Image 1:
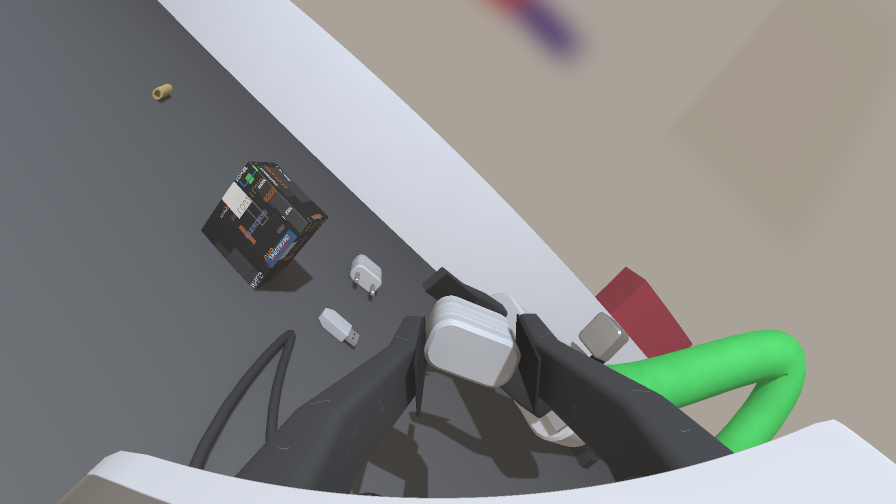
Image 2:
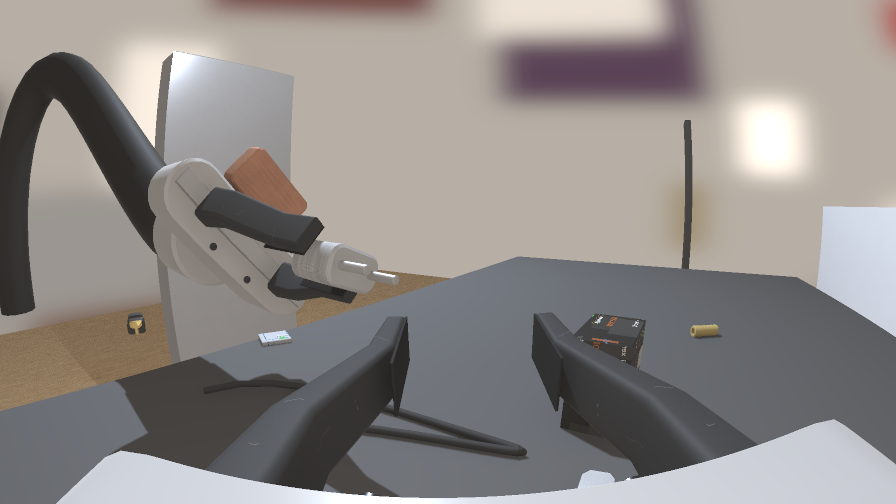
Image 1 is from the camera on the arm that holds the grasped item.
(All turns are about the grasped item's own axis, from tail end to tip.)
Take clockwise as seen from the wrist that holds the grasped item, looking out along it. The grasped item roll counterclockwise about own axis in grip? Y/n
No
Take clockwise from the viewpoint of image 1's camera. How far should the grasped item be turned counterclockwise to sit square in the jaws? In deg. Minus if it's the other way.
+24.1
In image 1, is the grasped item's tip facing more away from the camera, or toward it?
Away
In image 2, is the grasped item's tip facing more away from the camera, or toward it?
Toward
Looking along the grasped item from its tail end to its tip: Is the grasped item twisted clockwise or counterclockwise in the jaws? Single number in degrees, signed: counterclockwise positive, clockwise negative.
-24.1
